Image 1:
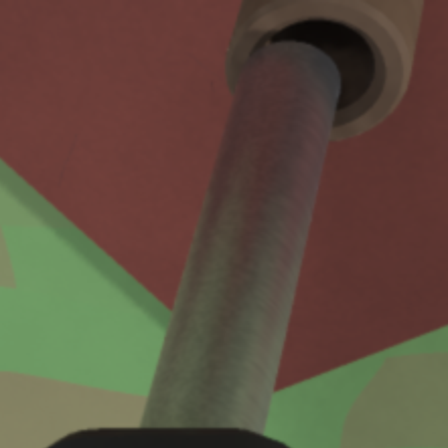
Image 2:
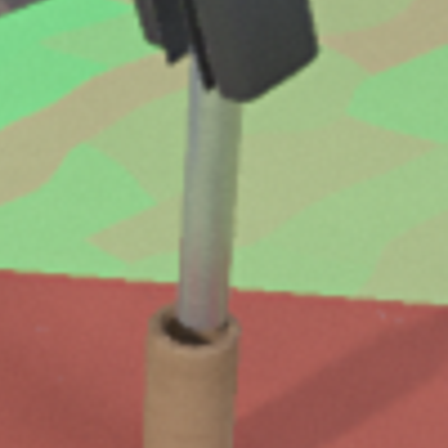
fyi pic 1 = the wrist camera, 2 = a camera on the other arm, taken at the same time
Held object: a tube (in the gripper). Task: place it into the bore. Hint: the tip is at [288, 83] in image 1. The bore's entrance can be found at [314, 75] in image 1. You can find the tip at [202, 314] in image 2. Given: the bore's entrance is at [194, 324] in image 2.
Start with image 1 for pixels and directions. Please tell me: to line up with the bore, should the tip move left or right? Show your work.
Tip at [288, 83], bore at [314, 75]
Gap along the axis ≈ 0.9 mm
Pushed straight in, it lands at [291, 74]
Its miss has a component of 22.7 px left
Scale that way ≈ 15.56 px/mm
Offset = 22.7 / 15.56 = 1.5 mm
Answer: right
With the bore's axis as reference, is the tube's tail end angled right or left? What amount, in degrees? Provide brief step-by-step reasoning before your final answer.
Tip at [288, 83]
20 mm back along its center line: [233, 304]
If it were straight, that would be at [231, 306]
The difference has a component of 0.7 px right
At about 17.6 px/mm, that's 0.7 / 17.6 = 0.0 mm
Its tail end leans asin(0.0 / 20) = 0° that way
Answer: 0°
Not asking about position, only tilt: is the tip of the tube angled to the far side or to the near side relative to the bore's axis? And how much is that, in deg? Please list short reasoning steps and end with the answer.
If it were straight, the tube would be seen about 39° from end-on
It's seen about 38° from end-on
Its tail end leans 39 - 38 = 1° to the near side, so its tip points to the far side
Answer: far side, 1°
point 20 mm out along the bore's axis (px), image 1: [260, 297]
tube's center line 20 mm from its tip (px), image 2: [210, 179]
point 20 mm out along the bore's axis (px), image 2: [201, 189]
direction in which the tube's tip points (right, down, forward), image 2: [0.00, 0.80, 0.60]
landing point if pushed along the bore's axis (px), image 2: [201, 319]
